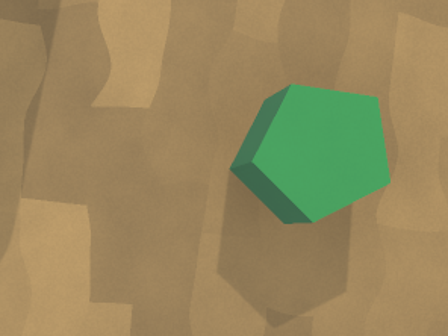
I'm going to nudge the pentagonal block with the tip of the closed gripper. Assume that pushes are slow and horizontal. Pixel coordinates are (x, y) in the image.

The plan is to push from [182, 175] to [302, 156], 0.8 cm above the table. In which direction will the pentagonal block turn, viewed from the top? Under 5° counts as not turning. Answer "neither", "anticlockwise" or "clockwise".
neither

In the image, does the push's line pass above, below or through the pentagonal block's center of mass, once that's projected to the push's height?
Through it
